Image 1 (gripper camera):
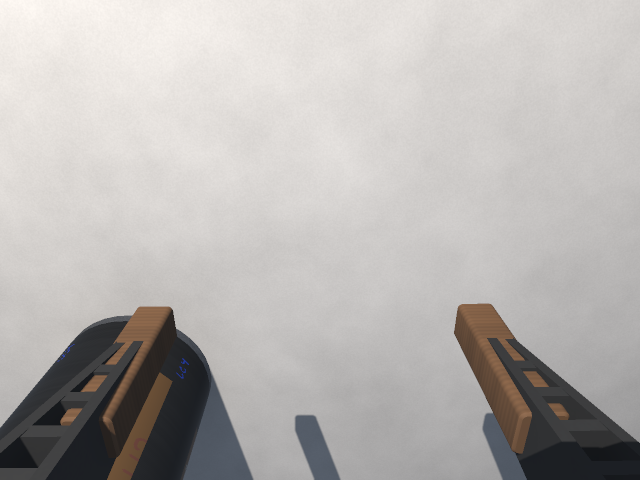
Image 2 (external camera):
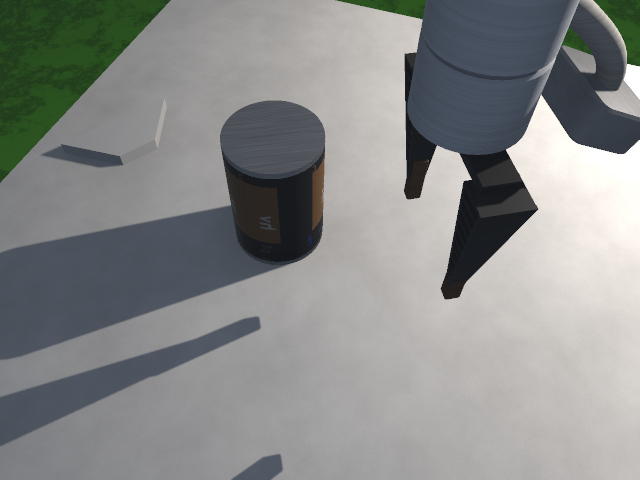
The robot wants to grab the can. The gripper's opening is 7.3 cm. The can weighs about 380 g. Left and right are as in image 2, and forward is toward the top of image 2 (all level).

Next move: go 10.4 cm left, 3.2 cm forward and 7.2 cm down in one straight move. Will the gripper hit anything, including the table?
Yes
